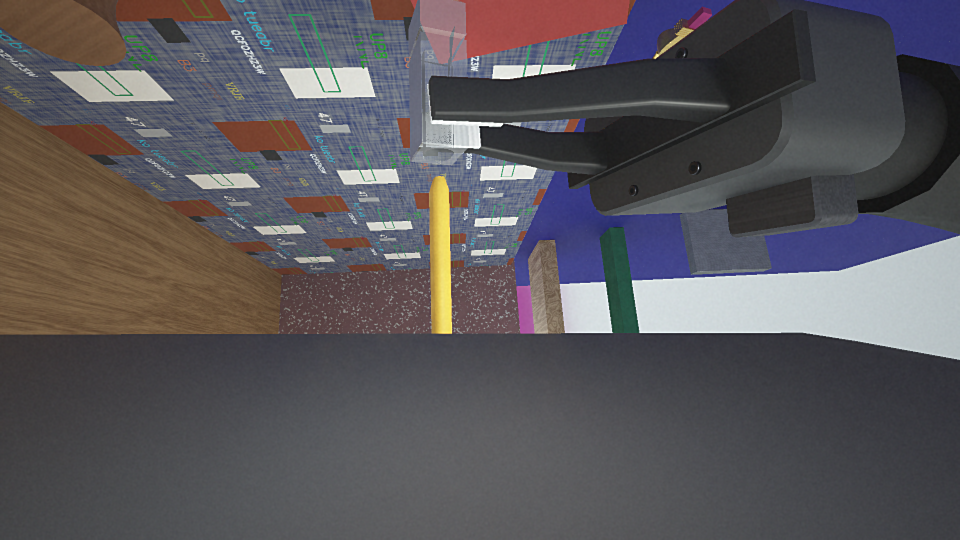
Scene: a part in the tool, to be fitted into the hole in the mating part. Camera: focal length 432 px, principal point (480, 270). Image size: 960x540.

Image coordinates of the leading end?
(438, 178)
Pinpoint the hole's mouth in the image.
(438, 155)
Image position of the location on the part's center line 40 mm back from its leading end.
(441, 306)
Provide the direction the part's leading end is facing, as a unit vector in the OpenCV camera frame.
[-0.03, -1.00, 0.07]
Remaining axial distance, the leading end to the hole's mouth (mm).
10.4 mm
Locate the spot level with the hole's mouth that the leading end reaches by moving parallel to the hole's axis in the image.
(437, 146)
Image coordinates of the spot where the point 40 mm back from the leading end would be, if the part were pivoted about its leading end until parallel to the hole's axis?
(441, 306)
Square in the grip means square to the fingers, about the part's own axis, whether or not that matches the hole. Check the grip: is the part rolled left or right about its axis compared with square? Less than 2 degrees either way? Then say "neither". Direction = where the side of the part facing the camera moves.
Right
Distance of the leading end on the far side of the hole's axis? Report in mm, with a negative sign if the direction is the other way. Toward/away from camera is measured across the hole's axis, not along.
-8.5
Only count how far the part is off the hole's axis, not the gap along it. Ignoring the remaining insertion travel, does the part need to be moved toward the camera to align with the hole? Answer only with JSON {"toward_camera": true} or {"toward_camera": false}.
{"toward_camera": false}
